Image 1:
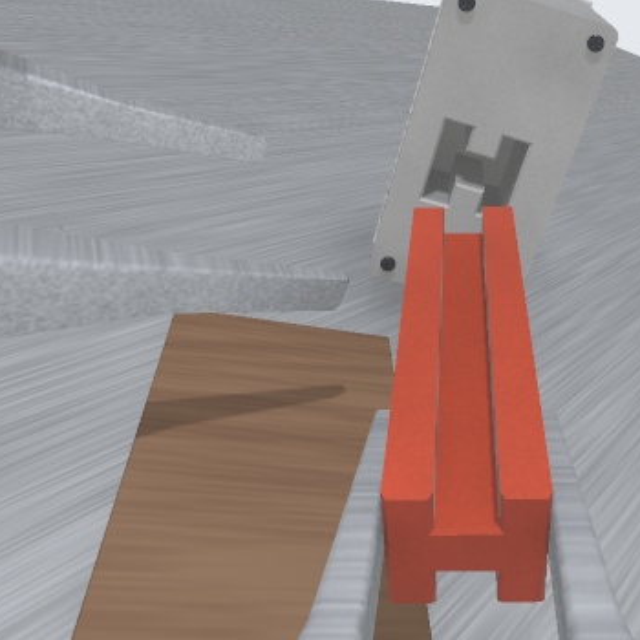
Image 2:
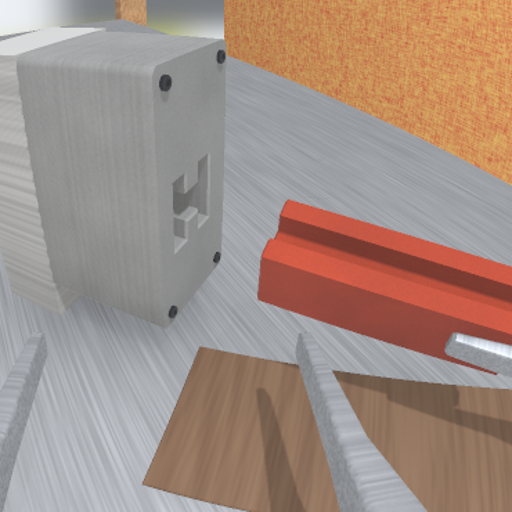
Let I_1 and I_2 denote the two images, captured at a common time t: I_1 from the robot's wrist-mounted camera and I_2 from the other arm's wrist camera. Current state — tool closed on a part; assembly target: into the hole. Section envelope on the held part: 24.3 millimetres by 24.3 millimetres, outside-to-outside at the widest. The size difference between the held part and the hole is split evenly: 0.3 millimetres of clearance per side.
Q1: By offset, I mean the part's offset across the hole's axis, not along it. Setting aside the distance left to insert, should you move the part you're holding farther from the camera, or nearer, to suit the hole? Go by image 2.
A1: Nearer

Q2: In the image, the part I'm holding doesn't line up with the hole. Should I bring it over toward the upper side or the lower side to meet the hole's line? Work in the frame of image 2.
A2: upper

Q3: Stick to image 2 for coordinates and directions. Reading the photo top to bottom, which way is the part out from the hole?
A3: Toward the bottom

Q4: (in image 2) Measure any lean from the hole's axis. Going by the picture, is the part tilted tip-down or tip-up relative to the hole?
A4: tip-up

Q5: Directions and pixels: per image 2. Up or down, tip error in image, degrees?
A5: Up 3°

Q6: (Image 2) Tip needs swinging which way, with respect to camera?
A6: Away from the camera.

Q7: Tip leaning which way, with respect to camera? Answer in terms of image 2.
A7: Toward the camera.

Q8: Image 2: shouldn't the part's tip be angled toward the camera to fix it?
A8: no
